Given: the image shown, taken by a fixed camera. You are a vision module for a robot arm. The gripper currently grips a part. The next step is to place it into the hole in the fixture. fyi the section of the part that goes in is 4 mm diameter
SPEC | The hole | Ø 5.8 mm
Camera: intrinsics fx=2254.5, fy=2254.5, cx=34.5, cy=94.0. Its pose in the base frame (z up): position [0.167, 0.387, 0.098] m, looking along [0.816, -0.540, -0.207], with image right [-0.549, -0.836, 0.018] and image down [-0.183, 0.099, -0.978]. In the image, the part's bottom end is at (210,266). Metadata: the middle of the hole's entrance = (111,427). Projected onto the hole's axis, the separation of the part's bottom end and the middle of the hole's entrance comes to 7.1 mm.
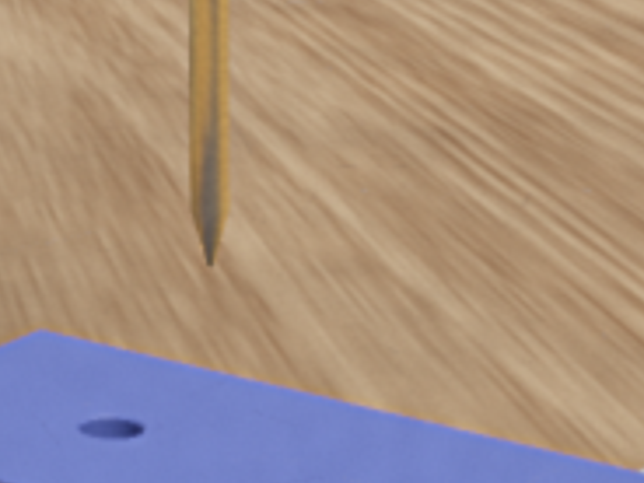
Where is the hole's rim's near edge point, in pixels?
(110,438)
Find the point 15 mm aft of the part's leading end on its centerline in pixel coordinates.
(209,120)
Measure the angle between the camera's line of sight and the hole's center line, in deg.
70
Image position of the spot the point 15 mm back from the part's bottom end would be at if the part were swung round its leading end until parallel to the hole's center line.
(215,121)
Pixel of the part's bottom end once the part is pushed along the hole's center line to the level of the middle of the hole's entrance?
(208,333)
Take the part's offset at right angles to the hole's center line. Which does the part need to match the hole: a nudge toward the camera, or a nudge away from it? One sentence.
It needs a nudge toward the camera.
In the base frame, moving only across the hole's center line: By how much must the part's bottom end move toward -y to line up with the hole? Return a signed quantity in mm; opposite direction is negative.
-24
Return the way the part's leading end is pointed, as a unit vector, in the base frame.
[-0.03, -0.03, -1.00]
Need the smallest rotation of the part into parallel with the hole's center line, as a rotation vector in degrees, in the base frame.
[2, -2, 0]
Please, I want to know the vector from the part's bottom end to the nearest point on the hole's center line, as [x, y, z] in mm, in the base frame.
[-17.2, 24.1, 0.0]
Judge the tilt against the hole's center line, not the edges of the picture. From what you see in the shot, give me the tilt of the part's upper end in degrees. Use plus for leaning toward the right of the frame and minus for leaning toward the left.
-2°
